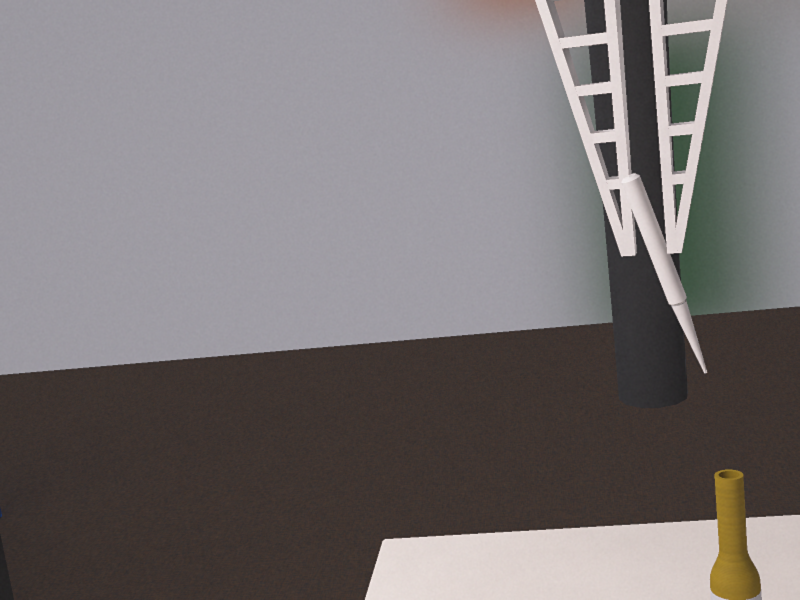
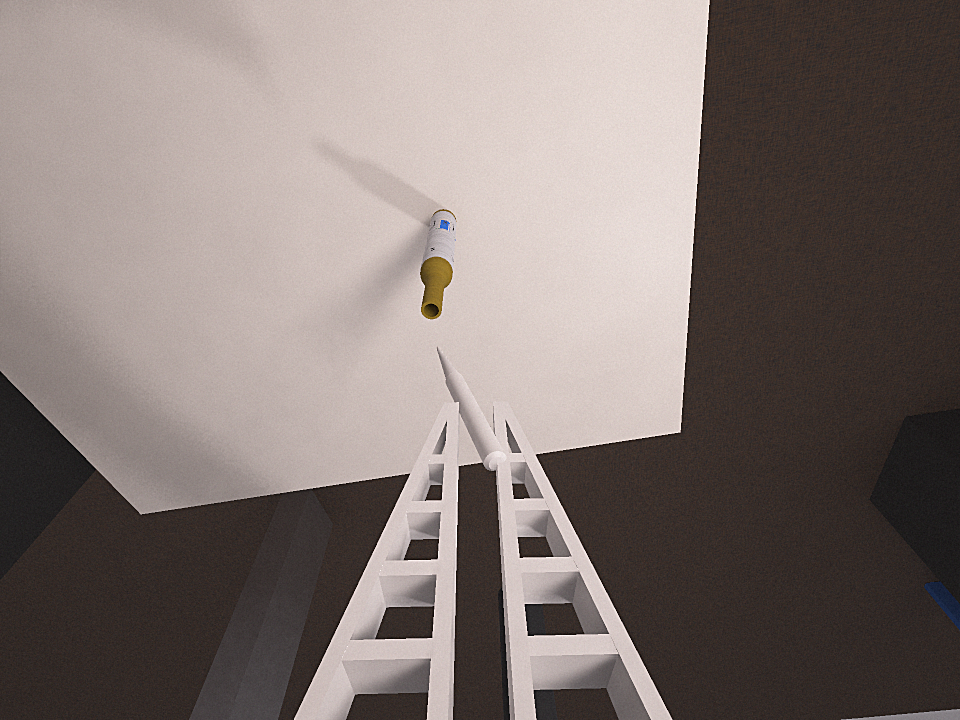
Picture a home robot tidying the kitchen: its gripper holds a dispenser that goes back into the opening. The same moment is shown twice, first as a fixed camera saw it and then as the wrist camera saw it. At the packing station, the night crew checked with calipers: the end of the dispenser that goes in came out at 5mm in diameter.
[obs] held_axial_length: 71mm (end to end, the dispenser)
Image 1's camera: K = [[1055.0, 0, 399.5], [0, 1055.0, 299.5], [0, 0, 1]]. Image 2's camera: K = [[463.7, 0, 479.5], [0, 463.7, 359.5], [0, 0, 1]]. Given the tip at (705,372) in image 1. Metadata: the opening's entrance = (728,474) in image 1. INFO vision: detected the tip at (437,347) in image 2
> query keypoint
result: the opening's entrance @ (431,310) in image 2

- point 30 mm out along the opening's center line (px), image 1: (724,390)
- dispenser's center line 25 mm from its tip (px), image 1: (679,306)
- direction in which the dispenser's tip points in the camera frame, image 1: [0.41, 0.88, 0.24]
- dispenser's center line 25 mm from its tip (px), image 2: (452,377)
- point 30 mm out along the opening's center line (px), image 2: (426,346)
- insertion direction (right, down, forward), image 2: [-0.02, -0.57, 0.82]
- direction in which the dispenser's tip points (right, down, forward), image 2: [-0.28, -0.43, 0.86]
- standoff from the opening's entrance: 37.9 mm
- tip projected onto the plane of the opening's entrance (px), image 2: (442,300)
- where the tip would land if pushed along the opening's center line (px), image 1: (712,479)

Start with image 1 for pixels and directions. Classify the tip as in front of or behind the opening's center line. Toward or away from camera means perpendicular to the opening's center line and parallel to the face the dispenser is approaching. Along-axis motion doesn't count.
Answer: in front

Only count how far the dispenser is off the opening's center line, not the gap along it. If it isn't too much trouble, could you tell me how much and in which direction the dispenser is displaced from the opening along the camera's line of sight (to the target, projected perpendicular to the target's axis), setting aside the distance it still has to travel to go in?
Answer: 4.4 mm toward the camera

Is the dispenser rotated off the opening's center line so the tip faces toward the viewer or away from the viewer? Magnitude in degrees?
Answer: 8° away

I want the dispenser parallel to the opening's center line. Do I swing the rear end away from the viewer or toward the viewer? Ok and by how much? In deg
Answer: 8° away

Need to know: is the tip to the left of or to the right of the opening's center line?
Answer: left

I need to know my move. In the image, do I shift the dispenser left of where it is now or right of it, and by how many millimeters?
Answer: Right of it, 5.5 mm

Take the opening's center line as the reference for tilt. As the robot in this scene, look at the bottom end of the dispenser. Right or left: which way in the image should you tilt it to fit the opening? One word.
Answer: left

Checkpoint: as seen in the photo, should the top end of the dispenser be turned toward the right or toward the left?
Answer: right

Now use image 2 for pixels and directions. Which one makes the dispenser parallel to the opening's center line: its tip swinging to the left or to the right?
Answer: right

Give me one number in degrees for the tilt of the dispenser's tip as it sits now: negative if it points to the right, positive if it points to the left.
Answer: +14°
